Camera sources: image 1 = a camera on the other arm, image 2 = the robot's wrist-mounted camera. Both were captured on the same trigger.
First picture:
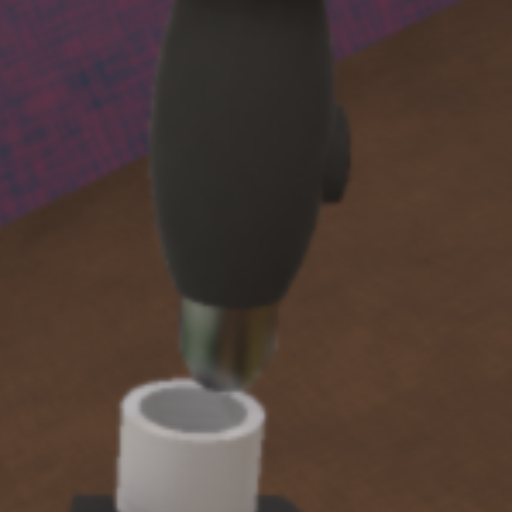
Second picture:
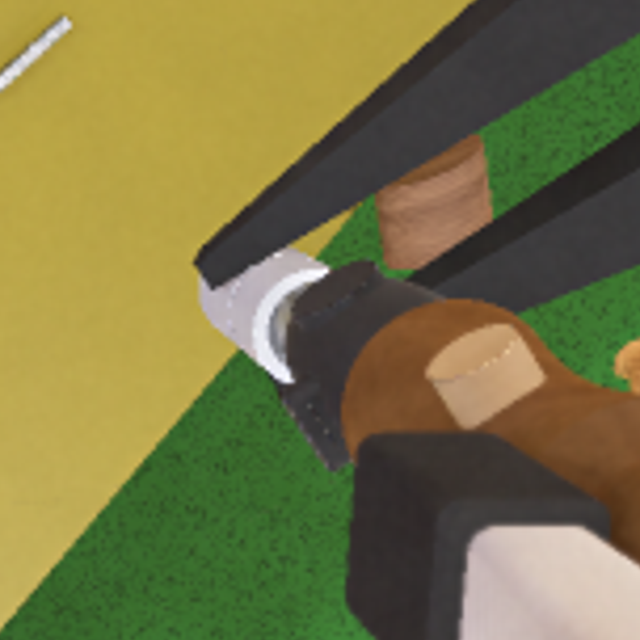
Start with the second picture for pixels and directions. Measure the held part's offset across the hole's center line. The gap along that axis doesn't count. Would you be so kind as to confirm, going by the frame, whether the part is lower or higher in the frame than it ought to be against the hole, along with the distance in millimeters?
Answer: Higher, 2.0 mm
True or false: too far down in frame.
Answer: False
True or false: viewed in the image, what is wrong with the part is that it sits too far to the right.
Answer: False
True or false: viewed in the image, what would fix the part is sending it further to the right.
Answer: True
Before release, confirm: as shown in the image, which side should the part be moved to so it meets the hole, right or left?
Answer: Right
